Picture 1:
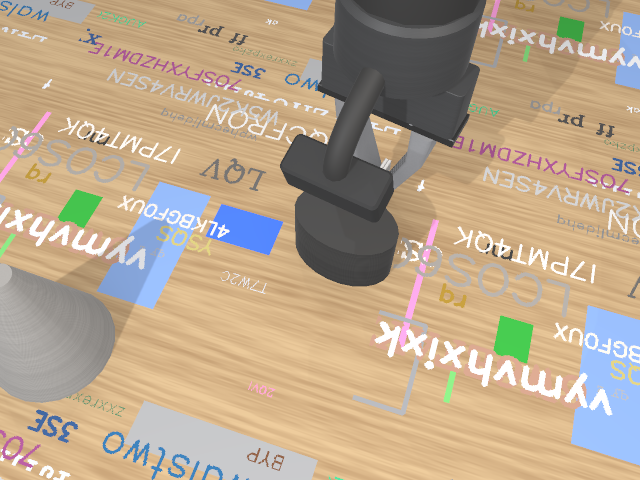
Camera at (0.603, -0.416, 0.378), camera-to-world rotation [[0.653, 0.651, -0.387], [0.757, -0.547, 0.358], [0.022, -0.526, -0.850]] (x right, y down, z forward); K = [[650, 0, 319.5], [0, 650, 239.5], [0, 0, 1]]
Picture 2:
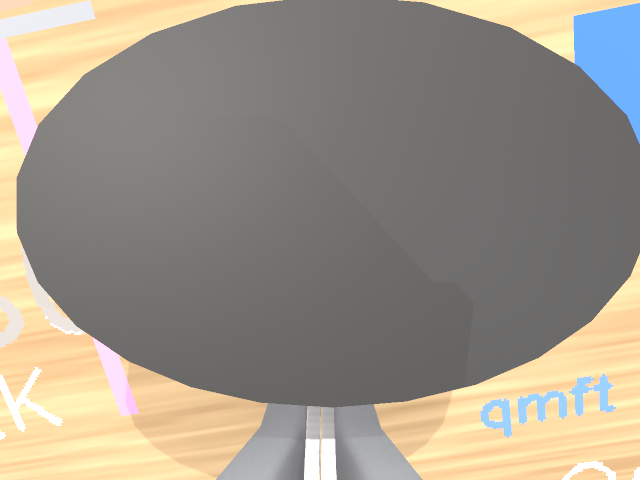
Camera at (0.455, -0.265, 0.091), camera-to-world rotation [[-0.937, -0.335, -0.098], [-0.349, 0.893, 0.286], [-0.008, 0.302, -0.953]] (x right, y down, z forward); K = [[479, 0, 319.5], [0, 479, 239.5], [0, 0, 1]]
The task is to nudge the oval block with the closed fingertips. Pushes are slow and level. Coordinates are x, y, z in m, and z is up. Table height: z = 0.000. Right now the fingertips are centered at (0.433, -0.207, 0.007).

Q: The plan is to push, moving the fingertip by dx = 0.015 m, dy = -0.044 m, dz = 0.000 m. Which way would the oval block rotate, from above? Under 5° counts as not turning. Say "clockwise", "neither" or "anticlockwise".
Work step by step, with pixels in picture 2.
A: The push goes from (320, 403) to (329, 182).
In picture 2, it goes mostly up.
The center of mass is at (329, 190). Projected to the push's height, it's at (328, 174).
The push's line passes through the center of mass.
Pushing up, through the center of mass, slides it with almost no turn.
Answer: neither
